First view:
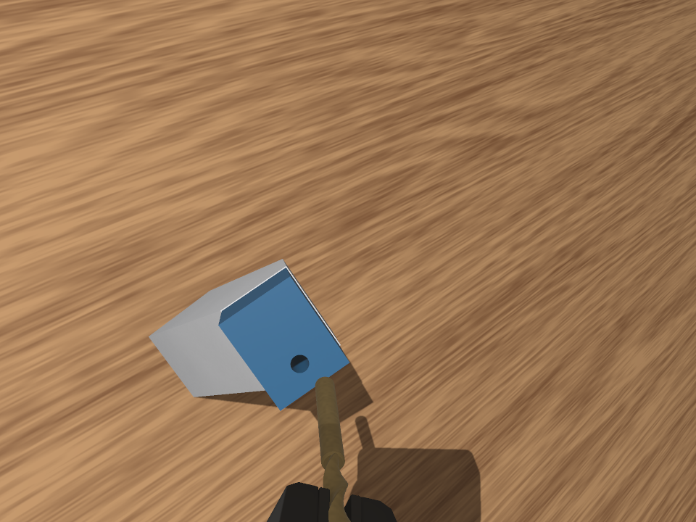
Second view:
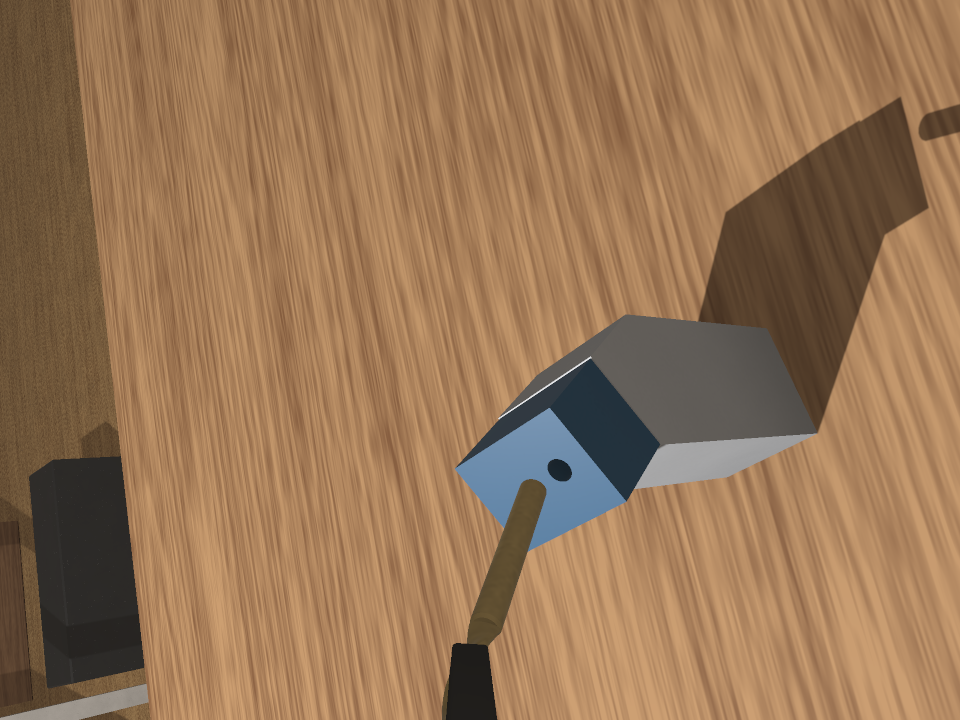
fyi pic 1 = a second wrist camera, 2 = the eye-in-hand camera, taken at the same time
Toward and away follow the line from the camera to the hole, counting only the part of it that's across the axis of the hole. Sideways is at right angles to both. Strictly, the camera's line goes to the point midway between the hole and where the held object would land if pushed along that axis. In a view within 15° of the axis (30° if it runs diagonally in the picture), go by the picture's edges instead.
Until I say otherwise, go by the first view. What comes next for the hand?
Swing the gripped object's back end 6.7° to the right and 9.8° toward the viewer, pivoting on its leading end. Move the gripped object 4 mm to the left and 3 mm toward the viewer. Then slide it straight in.
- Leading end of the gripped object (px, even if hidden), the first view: (324, 384)
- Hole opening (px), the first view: (299, 363)
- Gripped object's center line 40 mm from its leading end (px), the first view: (335, 486)
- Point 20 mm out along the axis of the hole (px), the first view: (306, 385)
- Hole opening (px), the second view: (559, 470)
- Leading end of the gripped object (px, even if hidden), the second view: (533, 488)
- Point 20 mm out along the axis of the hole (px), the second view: (514, 532)
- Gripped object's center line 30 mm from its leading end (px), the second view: (489, 614)
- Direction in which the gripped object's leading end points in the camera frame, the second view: [0.26, -0.49, 0.83]
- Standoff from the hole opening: 14 mm
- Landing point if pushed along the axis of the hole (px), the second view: (564, 447)
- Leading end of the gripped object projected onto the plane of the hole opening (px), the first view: (318, 369)
